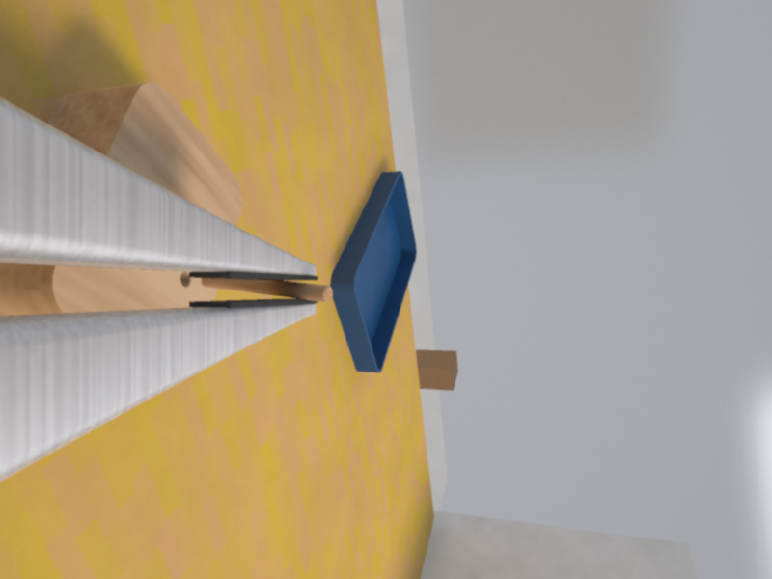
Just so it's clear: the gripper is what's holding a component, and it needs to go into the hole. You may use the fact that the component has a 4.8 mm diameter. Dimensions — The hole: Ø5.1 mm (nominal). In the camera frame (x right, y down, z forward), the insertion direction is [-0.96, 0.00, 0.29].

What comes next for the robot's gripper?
Tilt the component's back end 5° toward the top of the picture and 10° further from the camera, pivoting on its tip. Shift the component 6.3 mm further from the camera. Then slide it straight in.
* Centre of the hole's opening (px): [186, 278]
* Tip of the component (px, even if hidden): [205, 279]
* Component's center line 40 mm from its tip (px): [307, 291]
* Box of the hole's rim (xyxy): [181, 271, 191, 286]
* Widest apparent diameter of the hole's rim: 15 px
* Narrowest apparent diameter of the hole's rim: 10 px
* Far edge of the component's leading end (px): [210, 279]
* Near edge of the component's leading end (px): [201, 279]
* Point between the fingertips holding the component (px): [301, 289]
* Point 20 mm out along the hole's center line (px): [237, 278]
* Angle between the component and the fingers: 83°
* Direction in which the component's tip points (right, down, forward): [-0.89, -0.09, 0.45]
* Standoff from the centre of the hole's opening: 12.4 mm
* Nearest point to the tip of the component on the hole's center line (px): [217, 278]
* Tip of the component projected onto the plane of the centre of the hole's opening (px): [173, 279]
